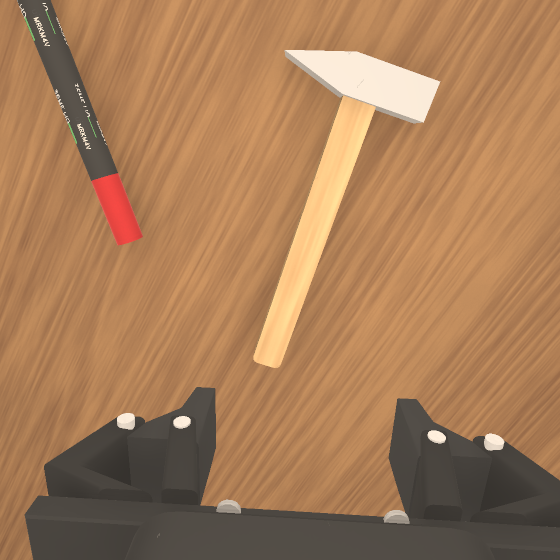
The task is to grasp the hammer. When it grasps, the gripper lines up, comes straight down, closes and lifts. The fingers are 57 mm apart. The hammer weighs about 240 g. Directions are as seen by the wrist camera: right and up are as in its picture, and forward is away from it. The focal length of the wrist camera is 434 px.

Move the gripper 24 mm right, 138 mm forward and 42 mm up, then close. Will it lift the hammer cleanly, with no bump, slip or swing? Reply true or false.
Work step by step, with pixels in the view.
Open fingertips: (284, 285) and (374, 289)
Their height above the table: 5 mm
Way in: a finger hits the hammer at (273, 307).
Answer: false

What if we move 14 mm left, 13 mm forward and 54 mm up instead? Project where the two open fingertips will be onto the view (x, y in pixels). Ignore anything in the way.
(181, 253) and (343, 261)

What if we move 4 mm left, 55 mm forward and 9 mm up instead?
(225, 359) and (352, 366)

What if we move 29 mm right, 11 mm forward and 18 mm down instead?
(303, 460) and (468, 470)

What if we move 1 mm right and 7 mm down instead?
(217, 439) and (394, 450)

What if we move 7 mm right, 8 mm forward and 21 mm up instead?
(239, 349) and (407, 358)

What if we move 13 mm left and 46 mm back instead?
(123, 487) and (386, 503)

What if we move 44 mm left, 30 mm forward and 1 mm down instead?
(114, 396) and (258, 404)
